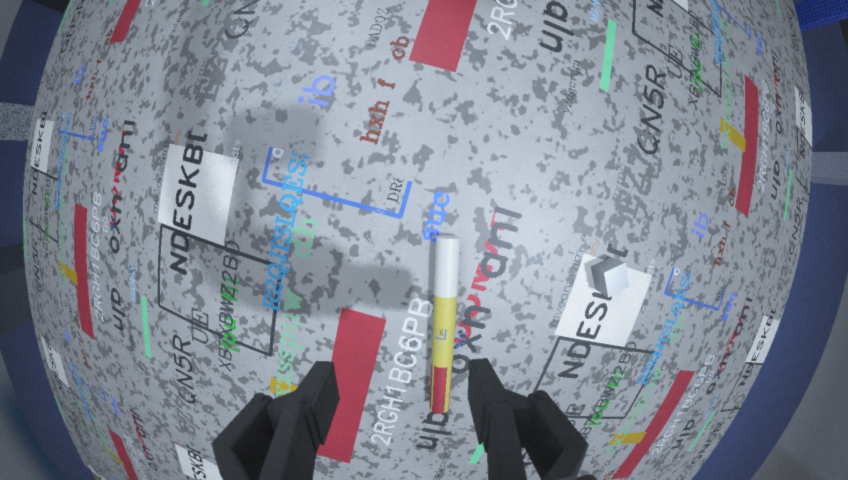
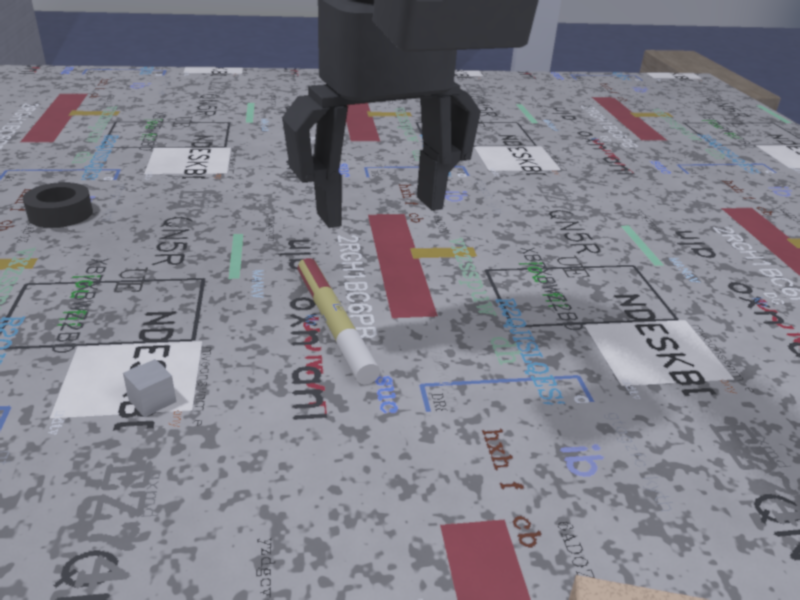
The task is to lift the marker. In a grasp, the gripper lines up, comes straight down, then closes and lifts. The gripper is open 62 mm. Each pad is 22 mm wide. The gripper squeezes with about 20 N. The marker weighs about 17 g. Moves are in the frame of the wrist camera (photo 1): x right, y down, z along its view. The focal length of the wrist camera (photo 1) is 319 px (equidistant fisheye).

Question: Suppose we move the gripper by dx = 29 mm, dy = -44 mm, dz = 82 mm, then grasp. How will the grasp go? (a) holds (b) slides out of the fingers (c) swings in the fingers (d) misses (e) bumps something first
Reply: a

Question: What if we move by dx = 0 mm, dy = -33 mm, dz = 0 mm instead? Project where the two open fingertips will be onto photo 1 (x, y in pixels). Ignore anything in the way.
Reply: [332, 315] and [470, 312]

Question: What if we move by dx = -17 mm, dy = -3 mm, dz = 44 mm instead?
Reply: [327, 344] and [429, 343]
